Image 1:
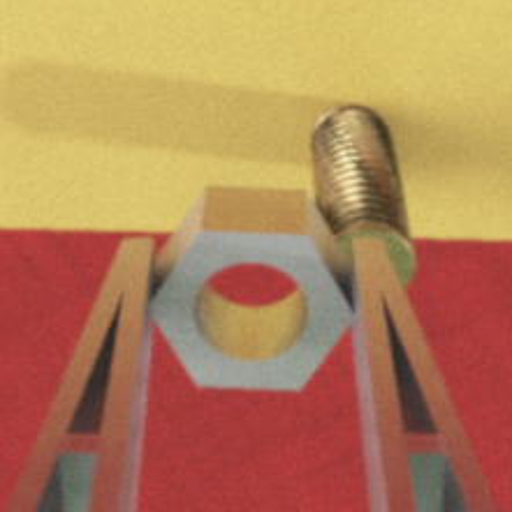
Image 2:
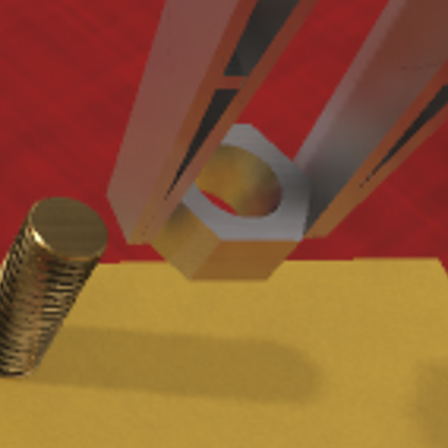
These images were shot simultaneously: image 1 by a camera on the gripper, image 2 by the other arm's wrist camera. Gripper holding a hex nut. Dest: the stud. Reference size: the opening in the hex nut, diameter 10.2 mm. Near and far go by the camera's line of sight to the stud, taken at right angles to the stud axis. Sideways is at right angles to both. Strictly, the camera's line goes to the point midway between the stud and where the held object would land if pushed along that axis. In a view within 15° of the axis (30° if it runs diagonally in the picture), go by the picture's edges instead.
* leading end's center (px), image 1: (253, 261)
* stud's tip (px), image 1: (368, 268)
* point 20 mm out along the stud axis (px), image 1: (387, 403)
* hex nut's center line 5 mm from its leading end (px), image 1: (252, 290)
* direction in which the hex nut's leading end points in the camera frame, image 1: [0.03, -0.32, 0.95]
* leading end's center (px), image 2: (202, 224)
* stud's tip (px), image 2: (69, 226)
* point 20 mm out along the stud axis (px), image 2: (130, 114)
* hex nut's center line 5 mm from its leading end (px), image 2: (222, 198)
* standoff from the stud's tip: 7.1 mm
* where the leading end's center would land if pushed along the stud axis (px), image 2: (178, 261)
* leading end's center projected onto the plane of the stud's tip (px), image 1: (253, 219)
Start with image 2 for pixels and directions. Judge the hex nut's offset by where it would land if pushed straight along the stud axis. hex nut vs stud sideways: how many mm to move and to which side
12.6 mm, left
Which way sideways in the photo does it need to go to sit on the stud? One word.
left
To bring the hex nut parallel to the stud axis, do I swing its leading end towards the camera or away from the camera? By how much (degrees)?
towards, 2°
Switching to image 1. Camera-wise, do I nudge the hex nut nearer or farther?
farther
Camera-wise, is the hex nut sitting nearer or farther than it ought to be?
nearer
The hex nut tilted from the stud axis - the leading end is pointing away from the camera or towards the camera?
away
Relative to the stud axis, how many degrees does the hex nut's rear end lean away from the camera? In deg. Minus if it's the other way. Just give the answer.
-4
